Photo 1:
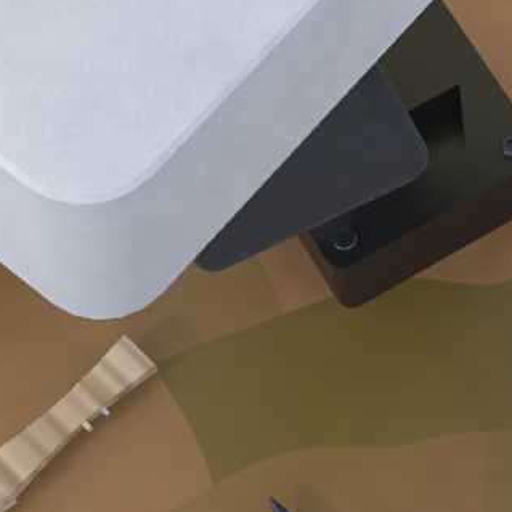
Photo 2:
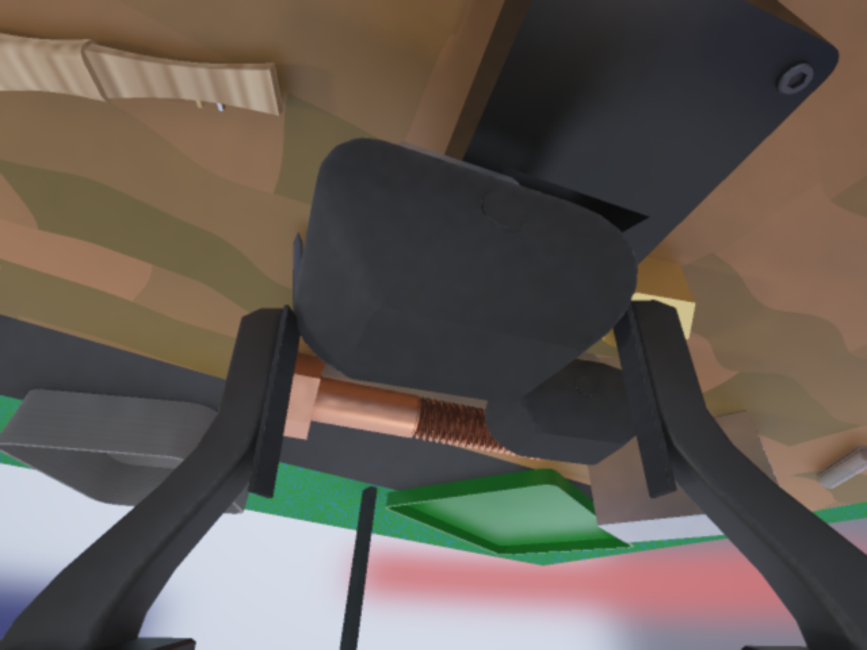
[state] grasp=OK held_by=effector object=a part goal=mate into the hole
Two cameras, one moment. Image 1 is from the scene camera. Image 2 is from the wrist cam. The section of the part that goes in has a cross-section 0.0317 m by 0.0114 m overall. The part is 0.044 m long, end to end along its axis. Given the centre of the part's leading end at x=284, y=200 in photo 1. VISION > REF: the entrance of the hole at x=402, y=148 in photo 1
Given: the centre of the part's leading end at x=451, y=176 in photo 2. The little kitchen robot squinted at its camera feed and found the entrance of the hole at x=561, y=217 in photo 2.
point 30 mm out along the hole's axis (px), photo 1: x=391, y=84
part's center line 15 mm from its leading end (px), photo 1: x=281, y=171
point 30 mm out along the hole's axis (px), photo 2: x=582, y=322
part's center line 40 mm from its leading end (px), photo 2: x=456, y=343
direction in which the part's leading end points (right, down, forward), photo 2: [0.00, -0.84, 0.54]
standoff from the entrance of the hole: 1 mm
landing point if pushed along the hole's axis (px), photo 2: x=451, y=172
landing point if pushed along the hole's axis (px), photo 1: x=285, y=203
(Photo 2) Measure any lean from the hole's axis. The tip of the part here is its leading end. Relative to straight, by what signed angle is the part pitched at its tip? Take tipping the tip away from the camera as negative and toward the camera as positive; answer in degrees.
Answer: +5°
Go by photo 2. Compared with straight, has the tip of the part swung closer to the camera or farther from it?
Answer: closer
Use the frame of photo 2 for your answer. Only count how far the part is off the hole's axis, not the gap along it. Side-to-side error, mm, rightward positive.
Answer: -23 mm
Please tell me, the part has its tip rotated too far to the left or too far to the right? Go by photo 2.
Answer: Too far to the left.
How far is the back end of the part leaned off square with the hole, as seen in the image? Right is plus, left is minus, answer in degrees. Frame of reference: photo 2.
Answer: 2°
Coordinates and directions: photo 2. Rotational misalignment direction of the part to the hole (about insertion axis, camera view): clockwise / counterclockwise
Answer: clockwise
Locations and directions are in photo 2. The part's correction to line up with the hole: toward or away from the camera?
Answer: Away
